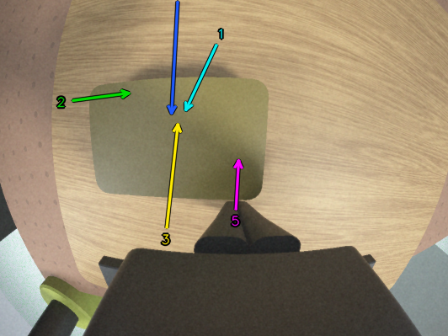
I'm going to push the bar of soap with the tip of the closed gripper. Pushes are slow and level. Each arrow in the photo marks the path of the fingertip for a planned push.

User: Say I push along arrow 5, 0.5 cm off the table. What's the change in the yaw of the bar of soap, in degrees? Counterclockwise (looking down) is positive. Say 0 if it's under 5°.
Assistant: 20
